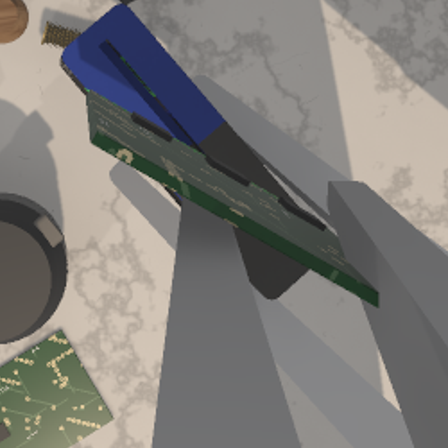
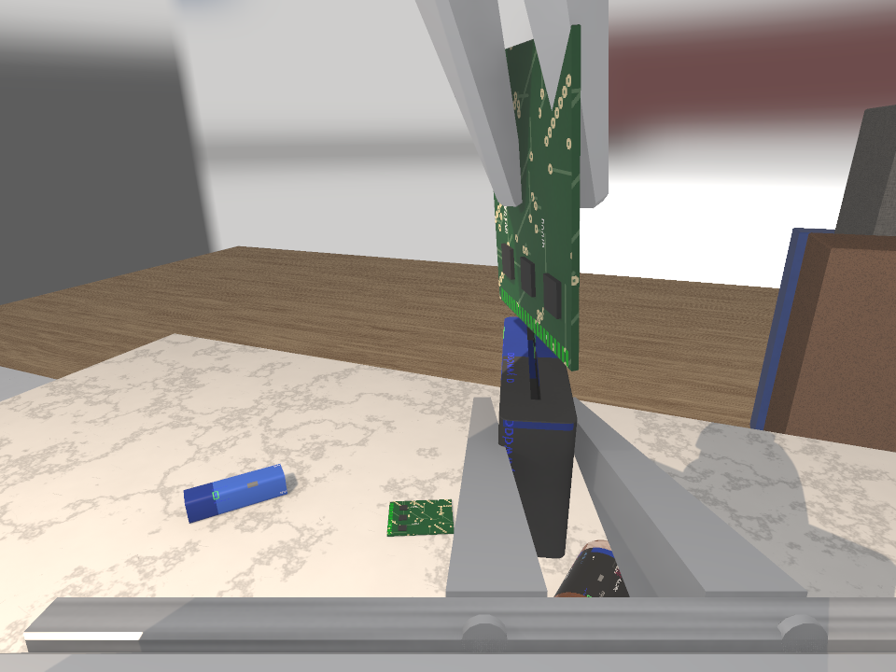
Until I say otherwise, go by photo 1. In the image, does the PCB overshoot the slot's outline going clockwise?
No.

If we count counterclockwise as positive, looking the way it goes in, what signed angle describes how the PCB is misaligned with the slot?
19.5°

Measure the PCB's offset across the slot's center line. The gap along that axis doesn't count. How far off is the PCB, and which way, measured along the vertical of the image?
3 mm toward the bottom

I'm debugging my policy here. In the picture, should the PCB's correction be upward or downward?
Upward

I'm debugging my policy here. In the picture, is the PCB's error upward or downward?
Downward

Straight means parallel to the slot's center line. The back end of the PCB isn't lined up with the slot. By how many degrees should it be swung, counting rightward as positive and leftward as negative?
+1.7°

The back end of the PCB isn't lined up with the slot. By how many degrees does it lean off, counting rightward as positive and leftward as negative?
-1.7°

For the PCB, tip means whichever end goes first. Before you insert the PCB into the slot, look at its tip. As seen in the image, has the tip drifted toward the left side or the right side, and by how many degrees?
The right side, 1.7 degrees

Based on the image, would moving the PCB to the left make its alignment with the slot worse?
No

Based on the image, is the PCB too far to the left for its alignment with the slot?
No

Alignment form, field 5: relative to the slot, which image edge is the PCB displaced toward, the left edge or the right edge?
Right edge

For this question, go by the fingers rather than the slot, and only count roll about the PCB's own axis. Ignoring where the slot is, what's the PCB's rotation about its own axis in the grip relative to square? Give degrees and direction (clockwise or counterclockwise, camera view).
29.6° clockwise

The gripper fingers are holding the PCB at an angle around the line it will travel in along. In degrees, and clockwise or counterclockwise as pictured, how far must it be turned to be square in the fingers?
29.6 degrees, counterclockwise

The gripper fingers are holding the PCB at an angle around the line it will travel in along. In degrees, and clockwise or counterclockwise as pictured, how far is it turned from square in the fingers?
29.6 degrees, clockwise

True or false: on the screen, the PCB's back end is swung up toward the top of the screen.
False

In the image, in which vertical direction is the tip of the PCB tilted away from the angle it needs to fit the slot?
Up

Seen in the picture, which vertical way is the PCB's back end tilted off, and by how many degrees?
Down, 4.9°
